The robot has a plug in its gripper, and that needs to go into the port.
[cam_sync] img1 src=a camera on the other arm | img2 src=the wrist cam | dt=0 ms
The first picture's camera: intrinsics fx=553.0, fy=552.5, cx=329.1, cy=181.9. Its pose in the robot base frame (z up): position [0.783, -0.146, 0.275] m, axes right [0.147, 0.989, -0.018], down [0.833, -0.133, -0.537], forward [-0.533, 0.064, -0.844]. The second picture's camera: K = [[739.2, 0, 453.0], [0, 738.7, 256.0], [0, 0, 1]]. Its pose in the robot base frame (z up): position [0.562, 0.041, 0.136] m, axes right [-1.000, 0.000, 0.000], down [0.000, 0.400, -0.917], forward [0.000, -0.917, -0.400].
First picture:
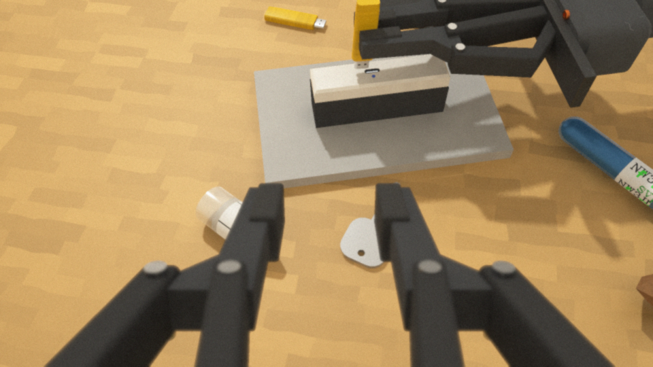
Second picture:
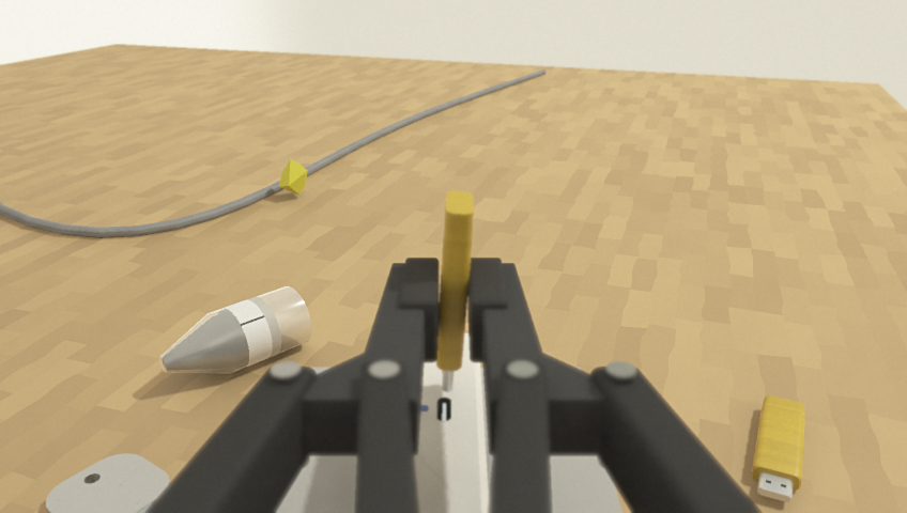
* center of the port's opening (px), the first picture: (372, 70)
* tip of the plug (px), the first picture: (361, 67)
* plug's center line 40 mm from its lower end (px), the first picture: (367, 8)
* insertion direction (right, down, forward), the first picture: [0.02, 0.54, 0.84]
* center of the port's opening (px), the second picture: (444, 409)
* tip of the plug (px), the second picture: (447, 381)
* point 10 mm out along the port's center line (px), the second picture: (444, 369)
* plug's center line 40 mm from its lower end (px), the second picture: (458, 219)
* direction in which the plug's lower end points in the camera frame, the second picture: [-0.06, 0.89, 0.45]
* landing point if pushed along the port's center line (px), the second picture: (447, 392)
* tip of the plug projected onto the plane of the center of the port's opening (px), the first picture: (361, 71)
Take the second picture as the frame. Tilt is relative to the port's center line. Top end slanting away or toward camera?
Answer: toward
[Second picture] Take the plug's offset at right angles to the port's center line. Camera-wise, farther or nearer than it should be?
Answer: Farther
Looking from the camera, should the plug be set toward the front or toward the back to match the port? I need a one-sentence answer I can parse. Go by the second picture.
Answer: It should be set toward the front.
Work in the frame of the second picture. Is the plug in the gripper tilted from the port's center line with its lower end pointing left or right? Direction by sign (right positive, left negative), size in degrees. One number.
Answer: -3
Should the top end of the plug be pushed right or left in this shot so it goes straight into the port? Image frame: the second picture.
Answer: Left.
